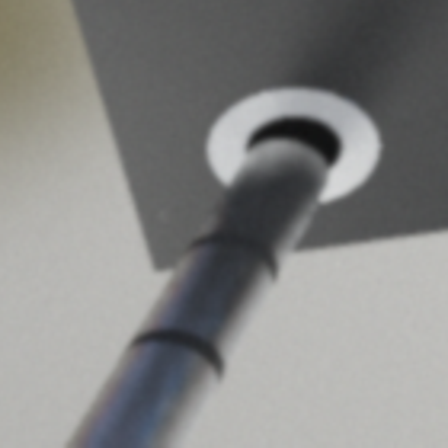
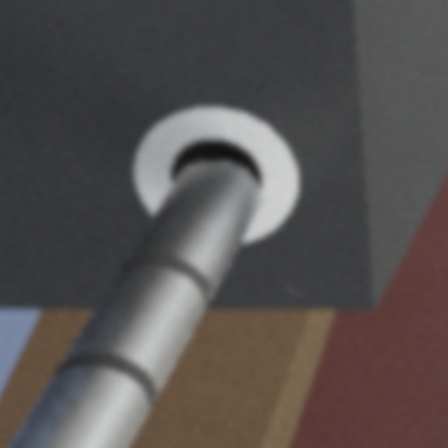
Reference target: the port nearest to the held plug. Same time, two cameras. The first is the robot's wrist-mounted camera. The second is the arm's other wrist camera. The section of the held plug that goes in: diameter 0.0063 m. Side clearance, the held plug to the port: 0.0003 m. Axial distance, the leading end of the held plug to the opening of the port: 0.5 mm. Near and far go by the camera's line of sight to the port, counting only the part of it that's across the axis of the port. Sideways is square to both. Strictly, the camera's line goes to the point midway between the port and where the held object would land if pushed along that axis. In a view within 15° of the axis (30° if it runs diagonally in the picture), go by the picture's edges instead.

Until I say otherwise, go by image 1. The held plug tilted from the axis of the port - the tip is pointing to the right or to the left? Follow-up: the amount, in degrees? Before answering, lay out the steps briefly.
Tip at (292, 161)
10 mm back along its center line: (225, 276)
If it were straight, that would be at (252, 274)
The difference has a component of 25.4 px to the left
At about 15.48 px/mm, that's 25.4 / 15.48 = 1.6 mm
Its tail end leans asin(1.6 / 10) = 9° that way, so its tip points to the right
So: 9° right
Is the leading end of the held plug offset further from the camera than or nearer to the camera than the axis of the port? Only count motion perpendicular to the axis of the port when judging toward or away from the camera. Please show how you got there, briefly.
Image 1: tip at (292, 161), port at (294, 148)
Image 2: tip at (224, 183), port at (216, 176)
Let g be the gap along the axis, d the offset away from image 1's camera, and s the offset to the right in image 1
s ≈ 0.2 mm
In image 1 it looks 0.9 mm out along the axis: 0.73 g + 0.68 d = 0.9
In image 2 it looks 0.8 mm across the axis (right is positive): 0.98 d - 0.21 s = 0.8
Solving: g = 0.4 mm, d = 0.9 mm
So: Further
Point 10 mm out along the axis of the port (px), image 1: (254, 259)
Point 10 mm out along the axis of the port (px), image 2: (145, 271)
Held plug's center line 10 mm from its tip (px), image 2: (156, 299)
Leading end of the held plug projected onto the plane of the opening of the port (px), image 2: (228, 178)
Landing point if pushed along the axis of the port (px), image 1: (294, 156)
